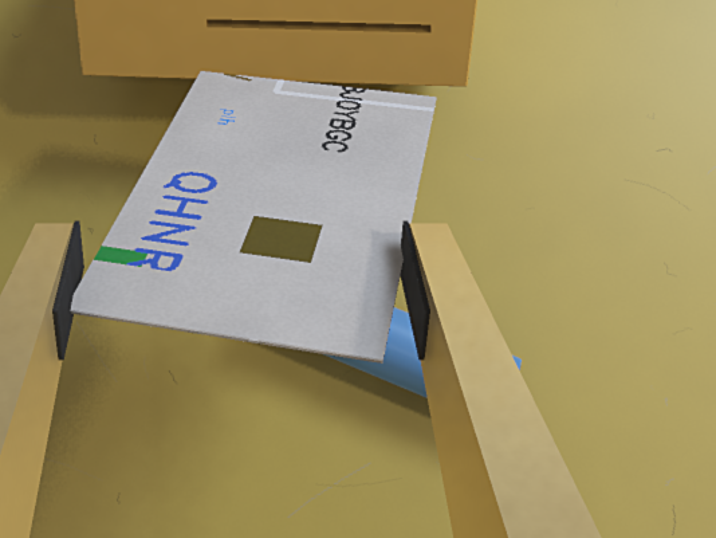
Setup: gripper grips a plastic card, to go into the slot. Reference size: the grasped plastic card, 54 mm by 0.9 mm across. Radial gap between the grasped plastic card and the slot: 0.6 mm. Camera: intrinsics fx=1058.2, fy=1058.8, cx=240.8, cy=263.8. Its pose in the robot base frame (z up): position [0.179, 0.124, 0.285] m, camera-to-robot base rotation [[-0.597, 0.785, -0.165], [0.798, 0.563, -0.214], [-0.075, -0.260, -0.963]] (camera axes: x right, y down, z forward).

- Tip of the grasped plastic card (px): (316, 85)
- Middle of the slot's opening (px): (318, 25)
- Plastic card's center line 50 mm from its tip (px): (267, 211)
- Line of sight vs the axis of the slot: 23°
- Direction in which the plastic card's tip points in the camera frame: [0.24, -0.61, 0.76]
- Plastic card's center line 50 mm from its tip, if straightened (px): (304, 203)
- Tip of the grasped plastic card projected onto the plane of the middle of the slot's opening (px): (320, 35)
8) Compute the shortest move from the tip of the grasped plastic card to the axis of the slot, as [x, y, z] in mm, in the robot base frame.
[-0.9, -1.5, 1.9]
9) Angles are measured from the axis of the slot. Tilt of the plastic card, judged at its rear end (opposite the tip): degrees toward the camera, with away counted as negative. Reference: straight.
-3°
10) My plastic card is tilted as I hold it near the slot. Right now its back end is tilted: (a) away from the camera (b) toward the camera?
a
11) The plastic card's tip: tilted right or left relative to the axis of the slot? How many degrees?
Right, 8°
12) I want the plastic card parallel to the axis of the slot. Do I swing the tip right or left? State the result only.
Left
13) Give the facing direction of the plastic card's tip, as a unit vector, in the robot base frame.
[-0.75, -0.31, -0.59]
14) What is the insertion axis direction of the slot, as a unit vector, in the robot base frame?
[-0.65, -0.42, -0.63]
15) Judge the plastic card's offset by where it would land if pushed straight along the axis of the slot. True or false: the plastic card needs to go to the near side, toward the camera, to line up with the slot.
True
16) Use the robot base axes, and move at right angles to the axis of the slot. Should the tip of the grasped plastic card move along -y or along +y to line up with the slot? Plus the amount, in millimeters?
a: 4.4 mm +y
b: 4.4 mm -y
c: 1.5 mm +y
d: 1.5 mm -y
d
